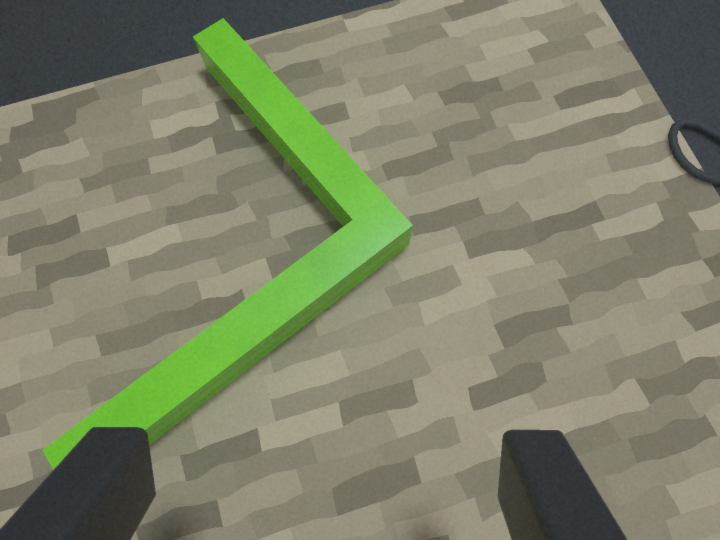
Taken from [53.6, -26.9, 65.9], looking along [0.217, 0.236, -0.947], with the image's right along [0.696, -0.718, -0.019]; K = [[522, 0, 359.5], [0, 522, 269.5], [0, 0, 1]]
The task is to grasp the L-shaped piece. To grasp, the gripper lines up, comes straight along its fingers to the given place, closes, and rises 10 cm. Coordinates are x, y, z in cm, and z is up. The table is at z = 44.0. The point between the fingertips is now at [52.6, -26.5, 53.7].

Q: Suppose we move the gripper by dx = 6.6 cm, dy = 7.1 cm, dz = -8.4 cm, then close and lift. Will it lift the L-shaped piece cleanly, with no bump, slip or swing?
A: Yes.

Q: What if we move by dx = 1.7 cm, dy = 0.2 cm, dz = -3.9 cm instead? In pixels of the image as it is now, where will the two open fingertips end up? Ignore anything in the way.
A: [246, 410] and [501, 411]

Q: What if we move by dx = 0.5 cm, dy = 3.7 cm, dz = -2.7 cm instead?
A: [123, 352] and [386, 353]

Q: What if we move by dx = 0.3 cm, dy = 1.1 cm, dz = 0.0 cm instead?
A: [131, 416] and [468, 418]

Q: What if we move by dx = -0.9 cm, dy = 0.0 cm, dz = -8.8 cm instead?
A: [226, 474] and [429, 475]

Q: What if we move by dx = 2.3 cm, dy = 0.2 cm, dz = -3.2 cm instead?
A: [254, 393] and [519, 394]

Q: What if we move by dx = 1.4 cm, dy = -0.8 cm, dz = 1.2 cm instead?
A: [205, 440] and [586, 443]

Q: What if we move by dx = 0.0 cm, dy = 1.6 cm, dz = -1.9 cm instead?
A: [143, 414] and [432, 416]
